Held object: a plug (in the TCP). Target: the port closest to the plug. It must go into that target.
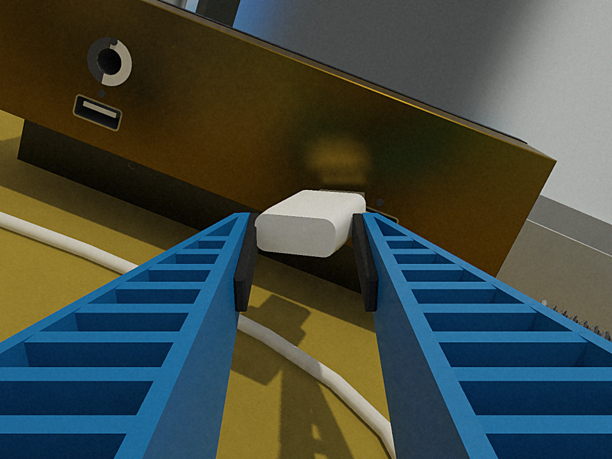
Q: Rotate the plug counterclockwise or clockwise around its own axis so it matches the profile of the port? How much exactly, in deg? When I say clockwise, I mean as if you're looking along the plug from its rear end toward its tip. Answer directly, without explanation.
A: Clockwise, 20 degrees
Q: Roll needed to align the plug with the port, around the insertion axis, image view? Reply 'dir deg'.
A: cw 20
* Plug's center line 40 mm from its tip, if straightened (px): (329, 248)
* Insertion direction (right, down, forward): [0.12, -0.29, 0.95]
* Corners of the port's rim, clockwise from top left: (353, 202), (397, 220), (390, 237), (346, 220)
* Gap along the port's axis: 4.9 mm
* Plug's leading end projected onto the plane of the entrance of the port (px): (343, 194)
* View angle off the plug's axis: 16 degrees
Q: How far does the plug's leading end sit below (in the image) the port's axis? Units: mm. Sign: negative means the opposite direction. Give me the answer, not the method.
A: -6.9
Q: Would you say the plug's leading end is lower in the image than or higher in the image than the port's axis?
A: Higher
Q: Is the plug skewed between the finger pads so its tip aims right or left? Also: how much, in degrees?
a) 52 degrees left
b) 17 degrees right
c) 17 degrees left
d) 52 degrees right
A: b
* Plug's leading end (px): (342, 199)
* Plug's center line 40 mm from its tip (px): (295, 234)
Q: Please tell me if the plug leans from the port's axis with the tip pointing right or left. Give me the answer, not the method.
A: Right
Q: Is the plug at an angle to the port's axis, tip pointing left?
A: No
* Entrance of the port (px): (372, 220)
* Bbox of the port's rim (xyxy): [346, 202, 397, 237]
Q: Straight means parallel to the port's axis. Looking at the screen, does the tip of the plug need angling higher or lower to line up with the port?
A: Higher
